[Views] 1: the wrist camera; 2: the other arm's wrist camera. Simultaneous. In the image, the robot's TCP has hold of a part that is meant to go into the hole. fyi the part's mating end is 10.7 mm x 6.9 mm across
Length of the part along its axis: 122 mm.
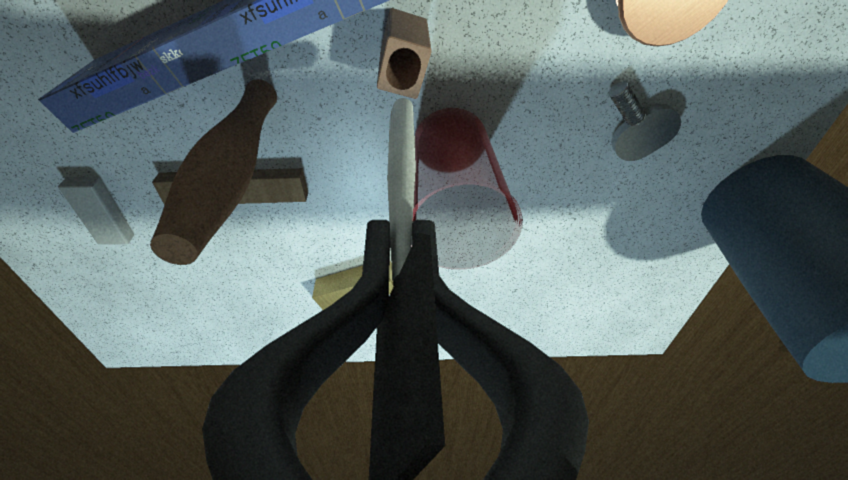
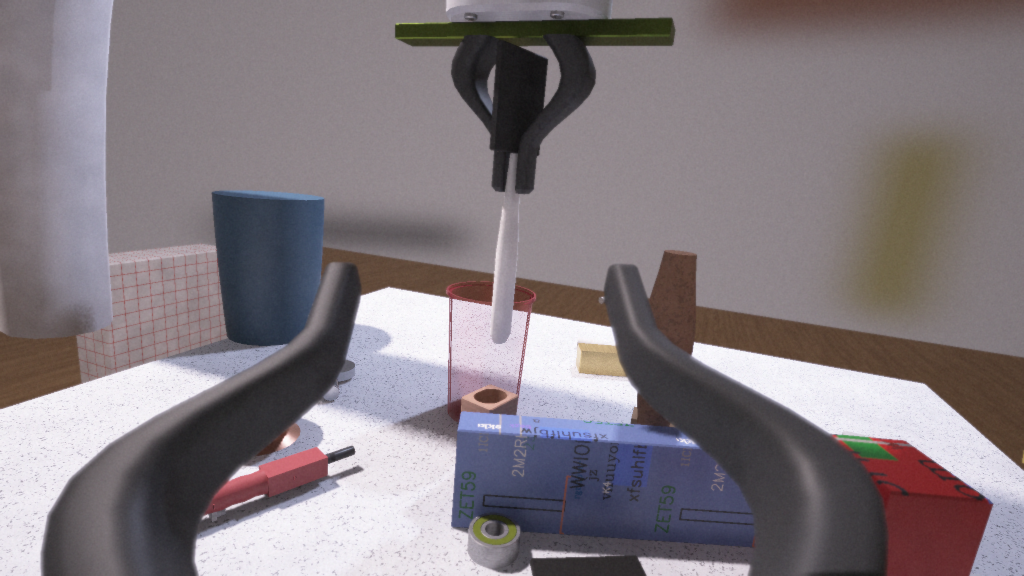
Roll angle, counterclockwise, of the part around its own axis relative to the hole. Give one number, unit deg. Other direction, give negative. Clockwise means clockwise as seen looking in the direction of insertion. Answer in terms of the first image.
-2.7
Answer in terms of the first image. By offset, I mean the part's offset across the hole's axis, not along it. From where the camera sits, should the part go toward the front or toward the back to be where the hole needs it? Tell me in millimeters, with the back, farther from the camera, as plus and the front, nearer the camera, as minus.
-3.6 mm
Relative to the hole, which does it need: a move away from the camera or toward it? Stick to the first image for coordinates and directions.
toward
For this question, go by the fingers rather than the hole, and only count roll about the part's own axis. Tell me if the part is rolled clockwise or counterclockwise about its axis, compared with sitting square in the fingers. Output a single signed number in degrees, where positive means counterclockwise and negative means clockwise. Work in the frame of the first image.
-17.1
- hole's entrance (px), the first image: [403, 69]
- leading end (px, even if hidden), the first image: [401, 107]
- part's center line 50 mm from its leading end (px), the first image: [401, 191]
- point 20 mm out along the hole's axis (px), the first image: [403, 91]
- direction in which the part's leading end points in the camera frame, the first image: [-0.04, -0.68, 0.73]
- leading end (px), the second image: [499, 342]
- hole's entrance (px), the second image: [490, 395]
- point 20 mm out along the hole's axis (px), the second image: [493, 354]
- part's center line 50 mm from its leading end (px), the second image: [508, 230]
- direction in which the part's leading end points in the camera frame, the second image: [-0.09, 0.97, 0.22]
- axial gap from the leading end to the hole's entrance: 24.9 mm
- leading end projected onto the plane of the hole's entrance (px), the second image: [495, 393]
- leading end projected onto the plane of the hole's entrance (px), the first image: [401, 78]
